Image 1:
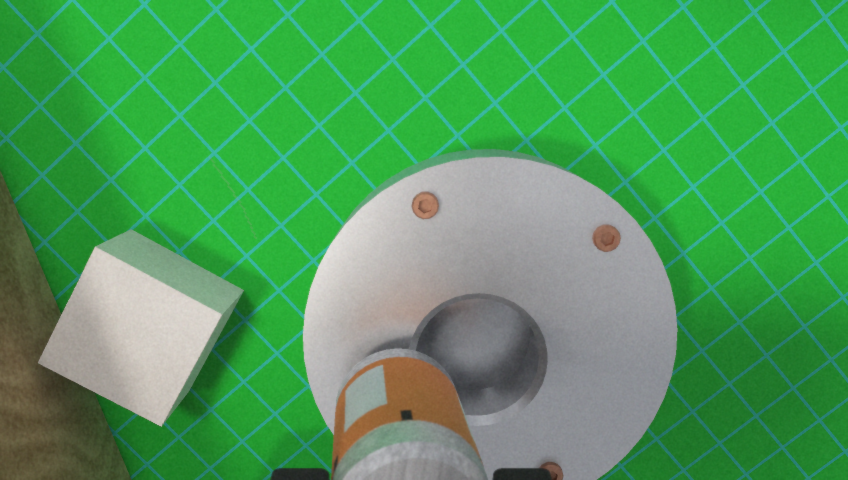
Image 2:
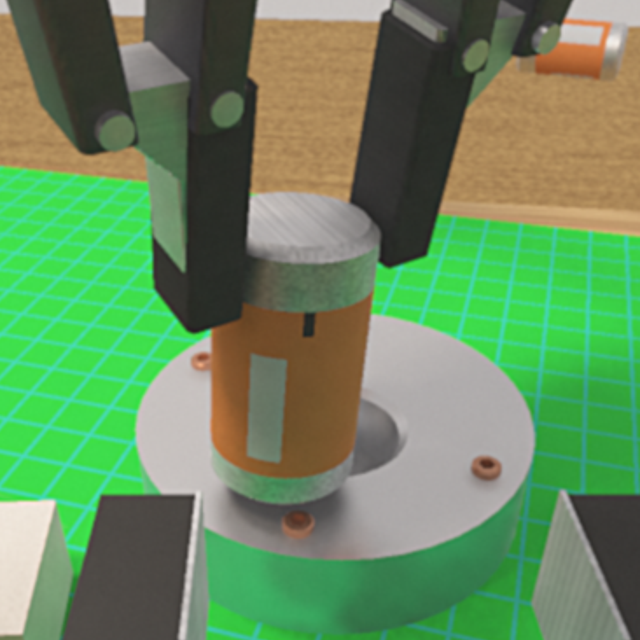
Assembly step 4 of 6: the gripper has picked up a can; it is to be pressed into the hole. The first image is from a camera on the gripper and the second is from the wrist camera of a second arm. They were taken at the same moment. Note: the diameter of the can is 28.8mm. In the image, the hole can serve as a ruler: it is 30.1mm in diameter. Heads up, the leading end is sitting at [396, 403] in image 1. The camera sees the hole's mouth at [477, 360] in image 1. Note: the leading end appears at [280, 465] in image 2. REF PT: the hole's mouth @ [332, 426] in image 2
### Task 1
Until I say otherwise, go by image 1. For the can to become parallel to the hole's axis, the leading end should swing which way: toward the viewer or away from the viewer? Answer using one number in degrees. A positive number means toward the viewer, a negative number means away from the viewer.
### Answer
1
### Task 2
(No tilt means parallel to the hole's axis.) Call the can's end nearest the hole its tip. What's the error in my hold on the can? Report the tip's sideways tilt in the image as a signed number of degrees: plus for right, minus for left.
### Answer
-5°
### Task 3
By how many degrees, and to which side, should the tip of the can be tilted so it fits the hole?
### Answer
5° to the right
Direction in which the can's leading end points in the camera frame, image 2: [-0.05, 0.83, 0.56]
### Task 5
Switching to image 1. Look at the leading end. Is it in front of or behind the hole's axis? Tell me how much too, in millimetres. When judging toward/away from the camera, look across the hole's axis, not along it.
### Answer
Behind, 8.3 mm
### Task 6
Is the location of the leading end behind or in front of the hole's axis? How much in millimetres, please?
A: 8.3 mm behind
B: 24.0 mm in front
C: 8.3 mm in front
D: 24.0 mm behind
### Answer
A
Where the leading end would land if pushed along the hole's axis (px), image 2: [280, 481]
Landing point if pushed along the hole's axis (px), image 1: [397, 395]
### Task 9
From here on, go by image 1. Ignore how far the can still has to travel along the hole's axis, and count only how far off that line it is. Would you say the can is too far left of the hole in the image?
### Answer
Yes
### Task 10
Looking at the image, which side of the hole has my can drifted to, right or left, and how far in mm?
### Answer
Left, 19.8 mm
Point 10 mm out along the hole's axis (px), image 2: [333, 390]
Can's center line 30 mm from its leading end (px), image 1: [405, 462]
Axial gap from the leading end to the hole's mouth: 4.6 mm
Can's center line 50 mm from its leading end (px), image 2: [296, 233]
